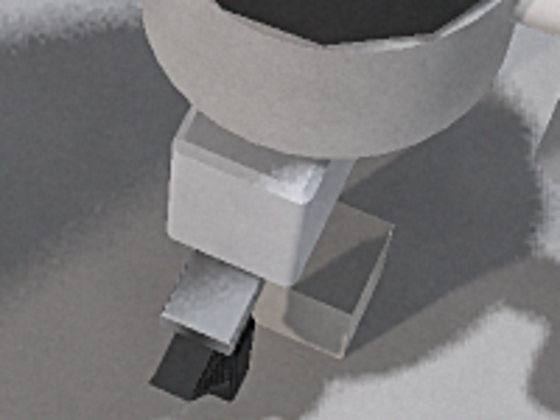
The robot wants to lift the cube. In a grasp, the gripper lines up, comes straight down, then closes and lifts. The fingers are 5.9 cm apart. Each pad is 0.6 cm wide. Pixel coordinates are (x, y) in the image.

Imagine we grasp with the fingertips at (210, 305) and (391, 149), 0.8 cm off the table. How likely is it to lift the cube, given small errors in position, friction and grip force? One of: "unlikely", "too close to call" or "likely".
too close to call
